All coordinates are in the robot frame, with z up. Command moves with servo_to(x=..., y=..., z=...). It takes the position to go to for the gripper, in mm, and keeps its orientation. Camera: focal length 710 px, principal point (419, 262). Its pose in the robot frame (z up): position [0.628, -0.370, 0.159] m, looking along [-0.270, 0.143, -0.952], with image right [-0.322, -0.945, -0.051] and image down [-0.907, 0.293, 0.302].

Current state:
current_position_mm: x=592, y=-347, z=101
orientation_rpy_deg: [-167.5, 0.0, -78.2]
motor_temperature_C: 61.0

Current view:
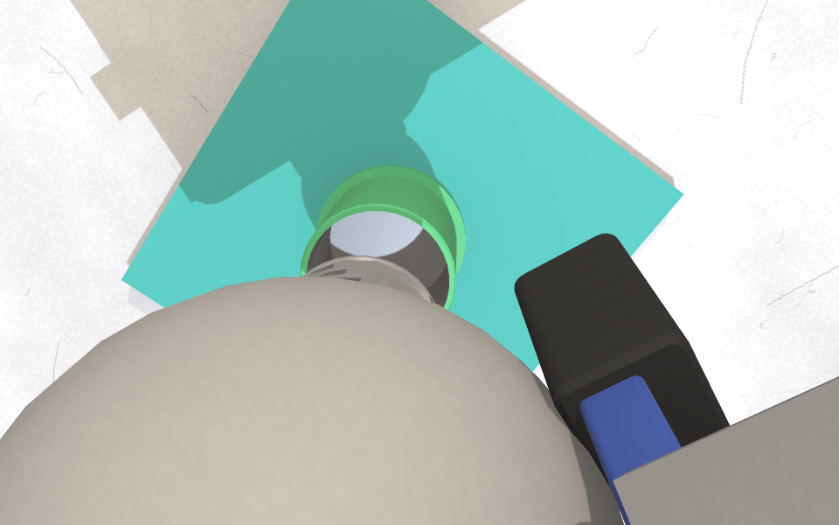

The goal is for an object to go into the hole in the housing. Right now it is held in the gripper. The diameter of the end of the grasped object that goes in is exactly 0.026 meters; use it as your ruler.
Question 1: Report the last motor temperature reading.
61.0 C
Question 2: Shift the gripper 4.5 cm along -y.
servo_to(x=592, y=-392, z=101)
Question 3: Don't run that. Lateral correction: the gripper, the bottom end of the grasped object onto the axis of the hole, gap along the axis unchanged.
servo_to(x=592, y=-347, z=101)
